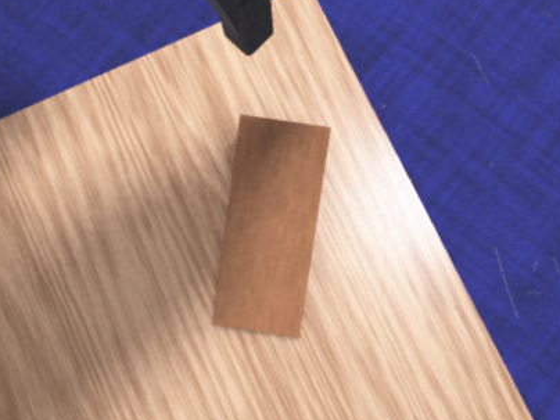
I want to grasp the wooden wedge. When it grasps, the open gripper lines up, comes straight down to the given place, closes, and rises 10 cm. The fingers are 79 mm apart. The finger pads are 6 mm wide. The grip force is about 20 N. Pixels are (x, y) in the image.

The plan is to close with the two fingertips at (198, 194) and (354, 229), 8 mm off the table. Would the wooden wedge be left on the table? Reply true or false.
false
